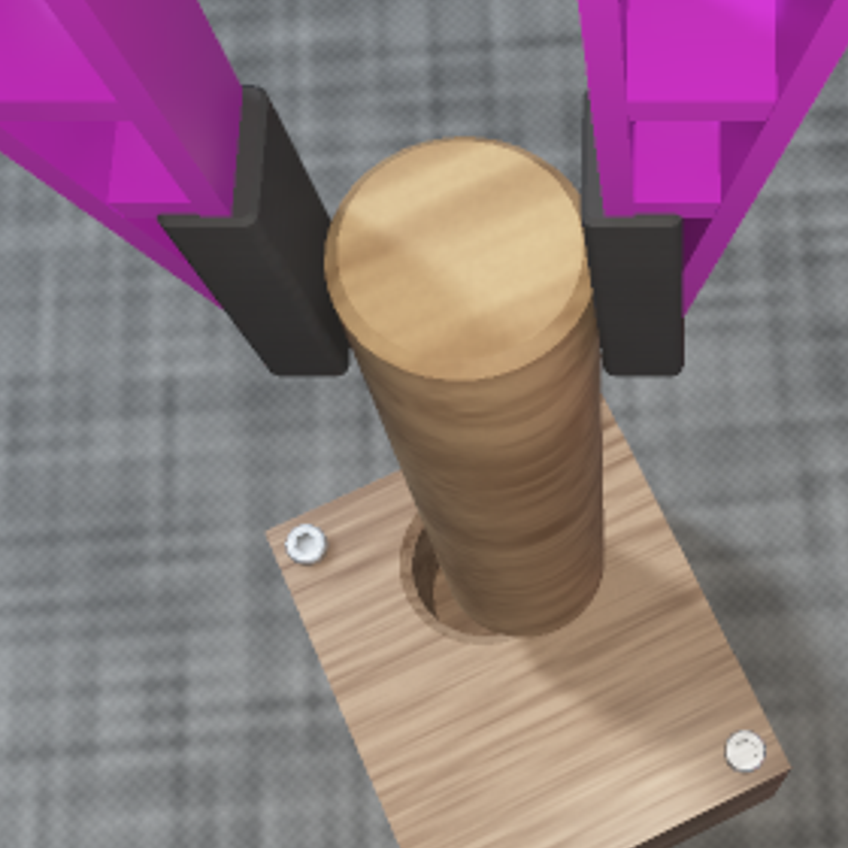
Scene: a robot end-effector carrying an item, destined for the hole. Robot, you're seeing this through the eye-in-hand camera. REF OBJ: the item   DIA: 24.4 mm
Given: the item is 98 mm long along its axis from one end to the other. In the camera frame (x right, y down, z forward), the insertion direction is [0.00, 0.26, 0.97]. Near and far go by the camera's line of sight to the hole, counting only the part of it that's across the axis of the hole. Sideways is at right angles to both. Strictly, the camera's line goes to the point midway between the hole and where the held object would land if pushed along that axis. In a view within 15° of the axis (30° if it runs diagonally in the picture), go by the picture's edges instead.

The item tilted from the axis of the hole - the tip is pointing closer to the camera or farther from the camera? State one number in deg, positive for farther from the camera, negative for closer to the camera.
-0.7

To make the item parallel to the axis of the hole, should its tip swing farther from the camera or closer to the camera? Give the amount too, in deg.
0.7° farther

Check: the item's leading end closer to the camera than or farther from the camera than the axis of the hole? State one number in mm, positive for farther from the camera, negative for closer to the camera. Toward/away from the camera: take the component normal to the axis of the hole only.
-6.8

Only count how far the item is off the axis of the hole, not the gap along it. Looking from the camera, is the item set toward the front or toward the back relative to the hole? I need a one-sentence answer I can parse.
It is set toward the front.

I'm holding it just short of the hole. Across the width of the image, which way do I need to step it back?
To the left.

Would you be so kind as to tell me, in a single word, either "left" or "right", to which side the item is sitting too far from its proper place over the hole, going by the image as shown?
right

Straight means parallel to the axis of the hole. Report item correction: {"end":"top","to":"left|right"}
{"end":"top","to":"left"}
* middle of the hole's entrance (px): [485, 559]
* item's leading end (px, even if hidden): [525, 562]
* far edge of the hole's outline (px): [454, 495]
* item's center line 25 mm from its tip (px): [514, 510]
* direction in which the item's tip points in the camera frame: [-0.05, 0.30, 0.95]
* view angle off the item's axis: 16.9°
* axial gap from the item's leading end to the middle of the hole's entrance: 12.1 mm
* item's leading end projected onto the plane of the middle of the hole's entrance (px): [533, 581]
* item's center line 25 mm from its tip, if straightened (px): [505, 517]
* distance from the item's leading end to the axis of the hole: 8.6 mm
